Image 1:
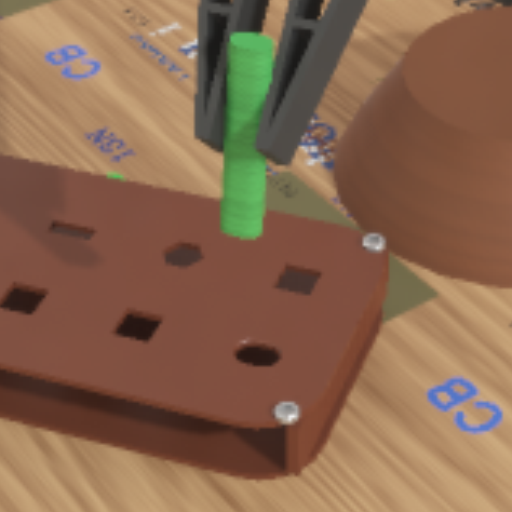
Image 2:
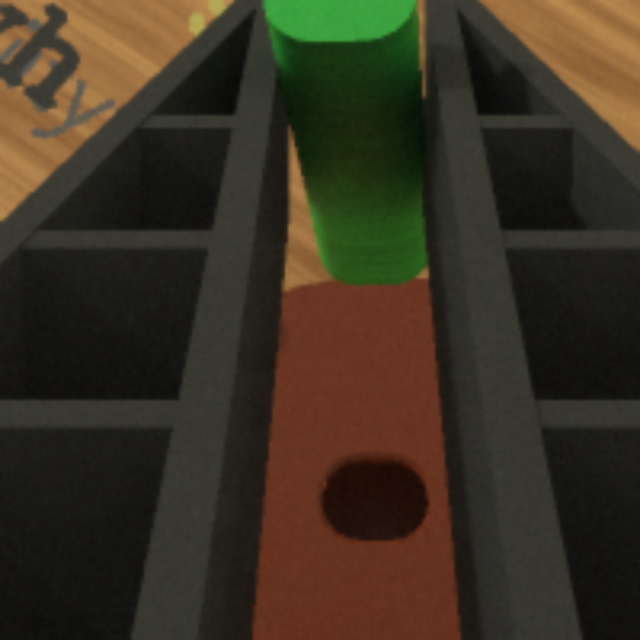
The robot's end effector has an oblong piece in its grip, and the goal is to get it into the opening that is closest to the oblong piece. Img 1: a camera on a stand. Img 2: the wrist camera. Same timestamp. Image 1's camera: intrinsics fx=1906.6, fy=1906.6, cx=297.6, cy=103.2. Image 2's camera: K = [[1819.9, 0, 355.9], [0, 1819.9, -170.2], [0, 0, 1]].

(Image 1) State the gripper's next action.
Swing the oblong piece's top 4.2° left and 2.2° to the near side, pivoting on its tip. Move the oblong piece 3 mm right and 8 mm to the far side. Then slide it straight in.

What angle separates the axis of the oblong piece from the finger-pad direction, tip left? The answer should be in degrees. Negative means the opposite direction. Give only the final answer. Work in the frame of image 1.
+3.1

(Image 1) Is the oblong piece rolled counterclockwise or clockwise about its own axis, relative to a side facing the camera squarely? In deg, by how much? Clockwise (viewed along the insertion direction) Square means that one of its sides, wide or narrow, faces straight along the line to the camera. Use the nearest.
Hard to tell from this view: probably between 42.0° clockwise and 13.0° clockwise. I'd look again from closer, or from another side.

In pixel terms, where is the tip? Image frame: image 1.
[241, 228]

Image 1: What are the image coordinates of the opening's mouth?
[257, 352]

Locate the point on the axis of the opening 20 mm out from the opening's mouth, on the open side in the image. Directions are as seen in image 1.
[255, 288]

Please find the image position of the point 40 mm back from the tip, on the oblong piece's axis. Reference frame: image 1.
[249, 75]

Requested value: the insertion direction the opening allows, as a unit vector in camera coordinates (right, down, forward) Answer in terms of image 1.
[0.01, 0.83, 0.56]

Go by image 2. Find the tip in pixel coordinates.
[374, 246]

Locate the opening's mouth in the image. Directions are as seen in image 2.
[375, 498]

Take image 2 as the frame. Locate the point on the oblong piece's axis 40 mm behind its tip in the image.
[347, 49]

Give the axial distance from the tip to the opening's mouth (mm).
45 mm

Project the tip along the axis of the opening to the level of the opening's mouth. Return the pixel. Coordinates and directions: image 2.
[371, 411]

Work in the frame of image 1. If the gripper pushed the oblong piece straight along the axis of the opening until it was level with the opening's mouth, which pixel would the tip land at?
[245, 376]
